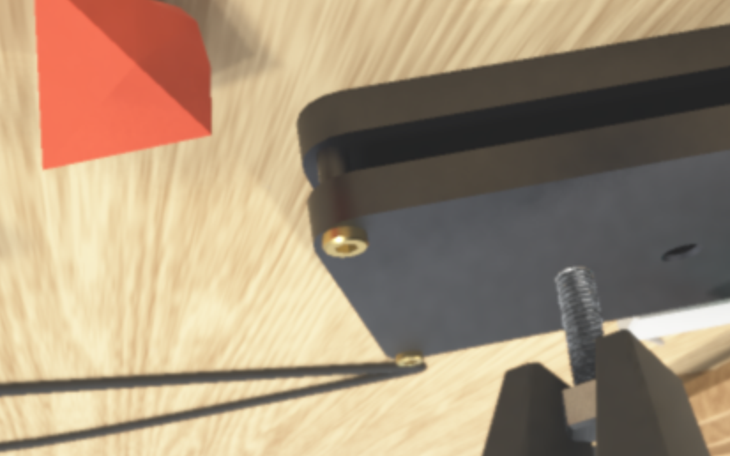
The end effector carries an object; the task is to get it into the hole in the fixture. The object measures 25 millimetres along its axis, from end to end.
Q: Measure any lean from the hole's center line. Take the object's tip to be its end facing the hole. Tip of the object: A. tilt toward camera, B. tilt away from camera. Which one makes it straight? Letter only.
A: A
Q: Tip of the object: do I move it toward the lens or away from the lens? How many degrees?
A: Toward the lens, 11°
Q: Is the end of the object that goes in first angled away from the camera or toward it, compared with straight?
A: away
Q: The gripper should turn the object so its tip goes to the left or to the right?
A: So the tip goes to the left.
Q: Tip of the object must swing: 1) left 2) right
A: 1
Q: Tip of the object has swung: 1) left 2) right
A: 2
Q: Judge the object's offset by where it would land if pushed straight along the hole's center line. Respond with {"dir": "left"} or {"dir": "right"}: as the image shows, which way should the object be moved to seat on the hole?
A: {"dir": "right"}
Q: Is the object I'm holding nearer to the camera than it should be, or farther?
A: It's nearer than it should be.
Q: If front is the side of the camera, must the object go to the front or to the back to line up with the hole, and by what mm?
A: To the back, 36.8 mm.
